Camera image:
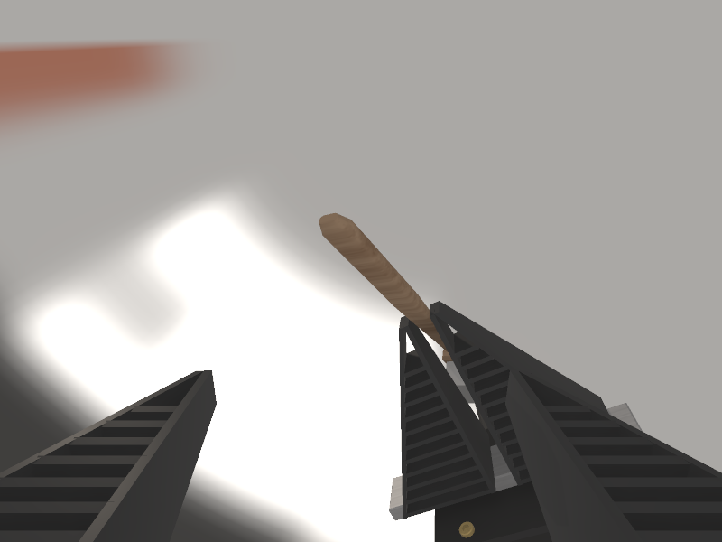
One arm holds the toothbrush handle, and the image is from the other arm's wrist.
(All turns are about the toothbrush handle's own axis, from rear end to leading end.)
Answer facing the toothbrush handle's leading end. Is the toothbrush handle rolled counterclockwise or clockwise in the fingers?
clockwise
